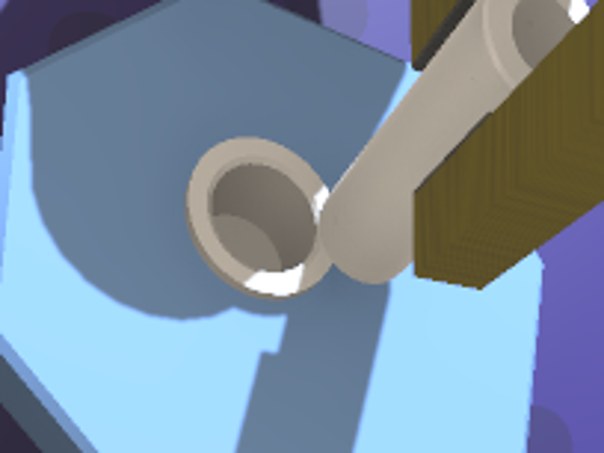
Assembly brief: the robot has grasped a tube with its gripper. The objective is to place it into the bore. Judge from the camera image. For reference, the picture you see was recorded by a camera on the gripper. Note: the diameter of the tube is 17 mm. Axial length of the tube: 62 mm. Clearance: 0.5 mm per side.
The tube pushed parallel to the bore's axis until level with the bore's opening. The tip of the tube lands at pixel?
(360, 240)
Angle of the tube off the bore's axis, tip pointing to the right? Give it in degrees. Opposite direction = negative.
0
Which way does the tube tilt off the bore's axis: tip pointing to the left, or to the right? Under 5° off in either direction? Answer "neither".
neither
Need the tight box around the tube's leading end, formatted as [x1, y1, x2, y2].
[318, 183, 410, 283]
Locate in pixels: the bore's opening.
(266, 216)
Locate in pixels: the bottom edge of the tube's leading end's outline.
(366, 283)
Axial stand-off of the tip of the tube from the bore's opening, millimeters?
2.8 mm
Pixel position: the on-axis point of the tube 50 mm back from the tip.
(500, 88)
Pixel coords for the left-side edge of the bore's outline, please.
(212, 204)
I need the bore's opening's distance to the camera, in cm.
18.9 cm
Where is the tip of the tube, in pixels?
(365, 234)
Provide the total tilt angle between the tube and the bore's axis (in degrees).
0°
